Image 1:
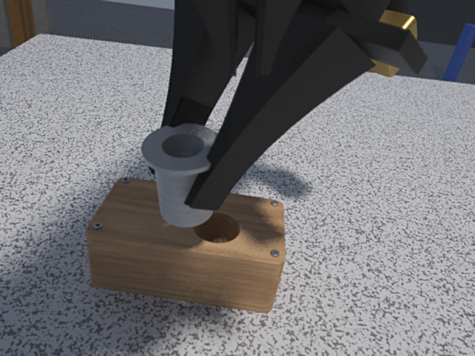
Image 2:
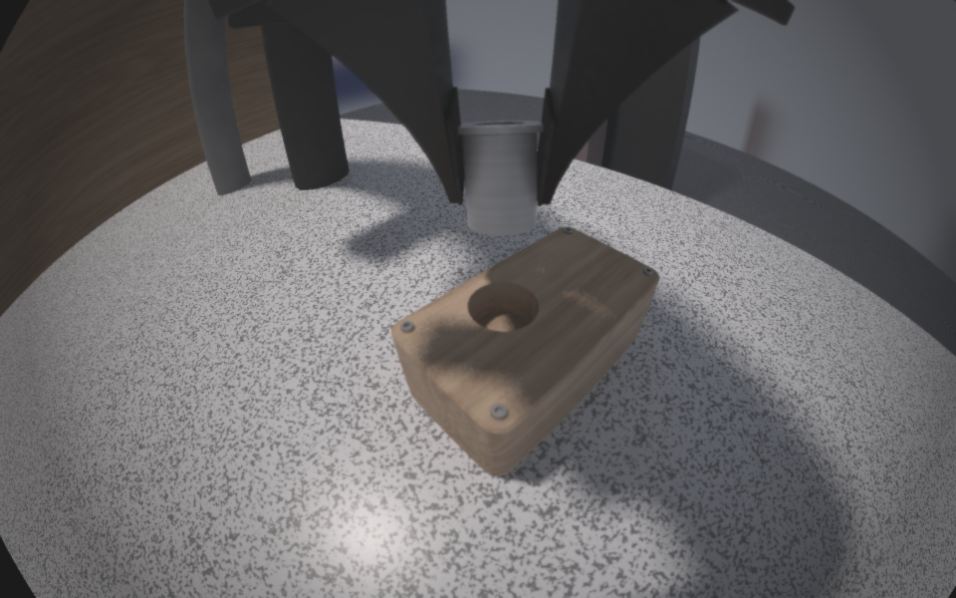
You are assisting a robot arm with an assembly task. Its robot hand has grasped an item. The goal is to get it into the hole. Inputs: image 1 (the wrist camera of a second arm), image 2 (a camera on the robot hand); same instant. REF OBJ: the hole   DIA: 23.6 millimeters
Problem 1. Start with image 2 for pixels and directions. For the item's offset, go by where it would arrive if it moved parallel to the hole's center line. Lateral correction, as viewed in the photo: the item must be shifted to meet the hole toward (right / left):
Right
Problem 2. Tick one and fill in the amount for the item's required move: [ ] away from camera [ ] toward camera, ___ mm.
Toward camera, 19.4 mm
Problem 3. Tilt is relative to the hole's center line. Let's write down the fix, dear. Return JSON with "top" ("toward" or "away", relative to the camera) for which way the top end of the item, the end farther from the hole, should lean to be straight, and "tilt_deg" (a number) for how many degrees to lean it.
{"top": "toward", "tilt_deg": 9}
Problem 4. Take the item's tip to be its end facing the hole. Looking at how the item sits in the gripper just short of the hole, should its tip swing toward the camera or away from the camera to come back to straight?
Its tip should swing 9° away from the camera.
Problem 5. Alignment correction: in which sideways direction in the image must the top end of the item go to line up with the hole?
Right
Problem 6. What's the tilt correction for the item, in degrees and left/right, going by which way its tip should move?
3° left
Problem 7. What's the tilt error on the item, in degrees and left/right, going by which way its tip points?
3° right
